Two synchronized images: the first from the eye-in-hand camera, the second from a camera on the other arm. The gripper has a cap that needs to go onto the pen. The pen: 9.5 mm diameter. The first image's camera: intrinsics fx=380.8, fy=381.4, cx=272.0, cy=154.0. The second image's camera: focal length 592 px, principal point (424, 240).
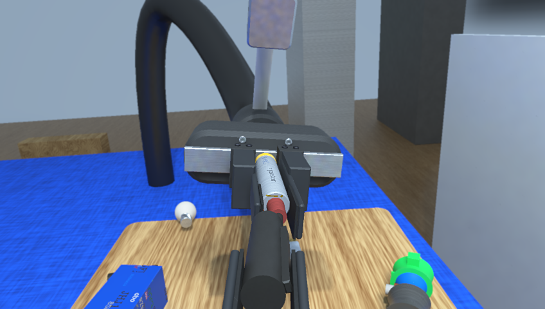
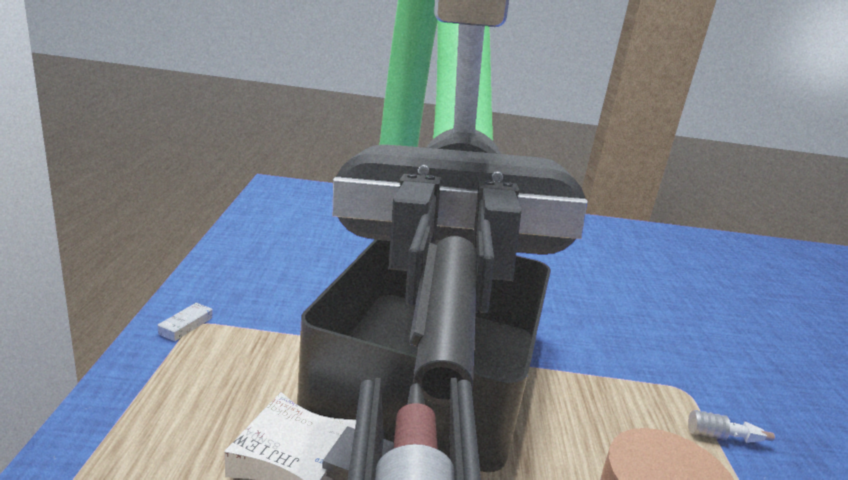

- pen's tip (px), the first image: (280, 225)
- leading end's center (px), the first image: (267, 225)
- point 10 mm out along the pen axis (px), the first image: (282, 235)
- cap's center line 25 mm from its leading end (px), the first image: (265, 249)
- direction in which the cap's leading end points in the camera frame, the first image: [0.01, -0.20, 0.98]
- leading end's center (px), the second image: (442, 383)
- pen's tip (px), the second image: (416, 388)
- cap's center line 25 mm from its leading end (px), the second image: (449, 318)
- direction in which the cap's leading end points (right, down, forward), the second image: [-0.09, 0.50, -0.86]
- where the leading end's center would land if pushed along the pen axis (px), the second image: (443, 386)
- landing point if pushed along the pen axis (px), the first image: (266, 224)
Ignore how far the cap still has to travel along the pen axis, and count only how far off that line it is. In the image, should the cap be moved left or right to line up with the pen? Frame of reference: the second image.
Left
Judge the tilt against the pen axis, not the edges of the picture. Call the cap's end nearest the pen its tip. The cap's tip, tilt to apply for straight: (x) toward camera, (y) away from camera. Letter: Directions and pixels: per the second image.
x
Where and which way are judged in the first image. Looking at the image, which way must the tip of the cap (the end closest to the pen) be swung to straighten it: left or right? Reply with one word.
left
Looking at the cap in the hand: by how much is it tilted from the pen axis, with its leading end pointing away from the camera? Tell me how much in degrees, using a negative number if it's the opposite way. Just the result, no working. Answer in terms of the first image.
3.8
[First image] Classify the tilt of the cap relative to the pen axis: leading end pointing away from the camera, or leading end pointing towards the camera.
away
